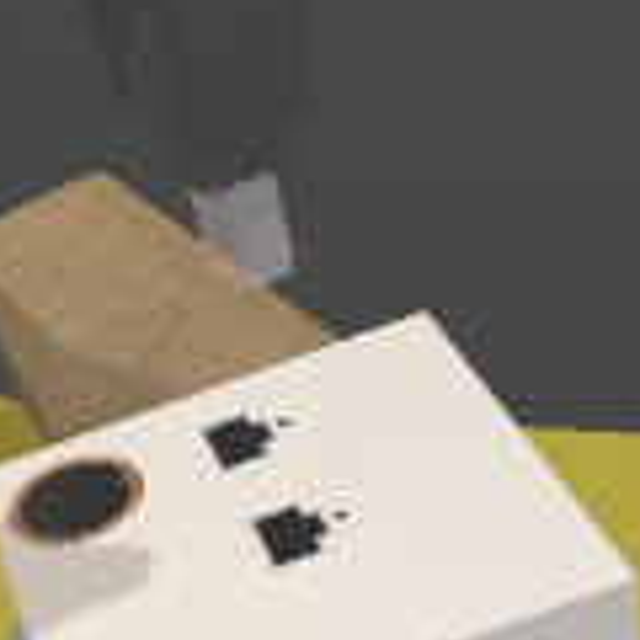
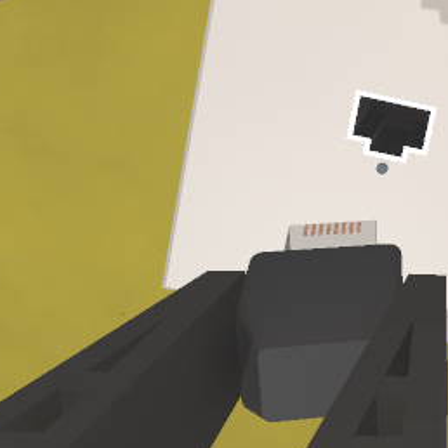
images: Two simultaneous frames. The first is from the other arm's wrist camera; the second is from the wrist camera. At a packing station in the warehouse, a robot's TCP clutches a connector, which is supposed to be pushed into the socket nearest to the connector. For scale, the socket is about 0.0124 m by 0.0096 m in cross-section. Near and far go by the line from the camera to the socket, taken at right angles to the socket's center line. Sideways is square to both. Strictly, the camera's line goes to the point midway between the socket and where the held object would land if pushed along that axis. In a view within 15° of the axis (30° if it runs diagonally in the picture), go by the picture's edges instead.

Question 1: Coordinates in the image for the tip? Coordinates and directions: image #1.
[251, 273]
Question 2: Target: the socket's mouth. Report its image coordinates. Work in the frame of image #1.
[286, 535]
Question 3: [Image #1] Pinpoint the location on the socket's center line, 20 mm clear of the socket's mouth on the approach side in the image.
[261, 429]
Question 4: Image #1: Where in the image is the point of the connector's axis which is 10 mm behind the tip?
[233, 203]
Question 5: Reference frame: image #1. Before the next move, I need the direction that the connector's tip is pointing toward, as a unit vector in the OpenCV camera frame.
[0.28, 0.80, 0.53]
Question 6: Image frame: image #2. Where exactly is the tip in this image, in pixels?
[334, 243]
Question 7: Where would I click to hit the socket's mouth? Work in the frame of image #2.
[391, 122]
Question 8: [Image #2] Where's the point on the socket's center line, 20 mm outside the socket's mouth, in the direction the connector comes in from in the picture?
[371, 160]
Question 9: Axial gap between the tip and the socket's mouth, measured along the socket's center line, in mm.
45 mm
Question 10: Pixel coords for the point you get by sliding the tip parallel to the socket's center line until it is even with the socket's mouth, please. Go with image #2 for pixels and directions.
[388, 142]
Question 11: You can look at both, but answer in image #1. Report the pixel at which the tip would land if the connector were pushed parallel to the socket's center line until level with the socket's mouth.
[309, 527]
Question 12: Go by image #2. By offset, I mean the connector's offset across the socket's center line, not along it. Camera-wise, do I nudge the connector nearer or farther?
nearer
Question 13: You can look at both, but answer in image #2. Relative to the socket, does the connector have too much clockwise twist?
No.
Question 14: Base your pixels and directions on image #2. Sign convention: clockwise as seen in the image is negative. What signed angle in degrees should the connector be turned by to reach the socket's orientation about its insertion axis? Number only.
-13
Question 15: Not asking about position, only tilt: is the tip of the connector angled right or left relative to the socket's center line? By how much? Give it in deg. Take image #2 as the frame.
Left, 9 degrees
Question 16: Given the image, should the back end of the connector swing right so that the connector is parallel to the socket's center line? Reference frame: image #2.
No
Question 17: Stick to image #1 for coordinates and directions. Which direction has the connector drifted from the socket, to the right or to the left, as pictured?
It has drifted to the right.
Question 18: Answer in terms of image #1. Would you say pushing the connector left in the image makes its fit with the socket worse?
No
